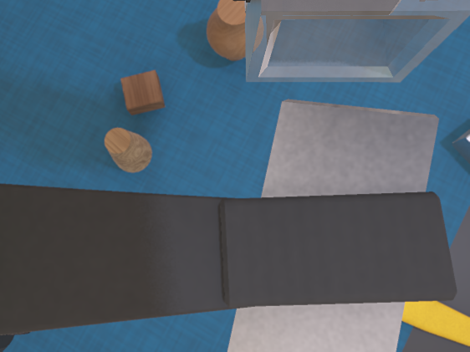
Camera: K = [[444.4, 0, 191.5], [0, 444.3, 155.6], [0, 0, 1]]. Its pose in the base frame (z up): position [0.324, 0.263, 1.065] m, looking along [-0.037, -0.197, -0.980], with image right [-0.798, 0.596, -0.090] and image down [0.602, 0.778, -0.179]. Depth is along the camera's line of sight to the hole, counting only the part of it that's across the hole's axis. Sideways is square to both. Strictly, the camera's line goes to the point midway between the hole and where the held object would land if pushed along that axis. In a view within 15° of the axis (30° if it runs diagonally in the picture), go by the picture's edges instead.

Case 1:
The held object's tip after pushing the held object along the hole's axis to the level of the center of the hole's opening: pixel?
[355, 49]

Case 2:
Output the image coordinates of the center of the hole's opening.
[341, 52]

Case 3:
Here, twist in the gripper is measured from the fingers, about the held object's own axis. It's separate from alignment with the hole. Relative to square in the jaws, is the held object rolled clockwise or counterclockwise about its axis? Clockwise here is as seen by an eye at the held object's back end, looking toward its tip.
counterclockwise

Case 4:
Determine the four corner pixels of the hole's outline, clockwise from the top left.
[283, 25], [434, 24], [388, 74], [267, 73]

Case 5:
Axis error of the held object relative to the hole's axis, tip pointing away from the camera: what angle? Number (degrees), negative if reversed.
-4

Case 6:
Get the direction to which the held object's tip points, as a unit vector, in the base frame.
[-0.77, -0.64, 0.07]

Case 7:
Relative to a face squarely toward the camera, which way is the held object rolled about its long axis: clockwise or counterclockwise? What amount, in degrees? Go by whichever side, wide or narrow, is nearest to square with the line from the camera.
counterclockwise, 8°

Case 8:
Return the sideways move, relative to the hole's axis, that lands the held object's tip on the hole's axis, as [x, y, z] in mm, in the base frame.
[1.6, -1.1, -0.8]

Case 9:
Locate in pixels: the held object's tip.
[360, 119]

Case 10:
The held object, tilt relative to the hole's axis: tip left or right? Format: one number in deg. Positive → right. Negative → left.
15

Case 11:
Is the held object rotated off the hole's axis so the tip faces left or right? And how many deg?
right, 15°

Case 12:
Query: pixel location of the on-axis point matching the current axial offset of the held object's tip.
[346, 121]

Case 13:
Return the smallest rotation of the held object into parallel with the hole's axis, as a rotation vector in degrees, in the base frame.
[6, -5, 13]

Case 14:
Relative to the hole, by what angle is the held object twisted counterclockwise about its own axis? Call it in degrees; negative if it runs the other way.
24

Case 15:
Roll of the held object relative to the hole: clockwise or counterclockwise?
counterclockwise

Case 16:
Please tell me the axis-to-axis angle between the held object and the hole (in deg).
15°
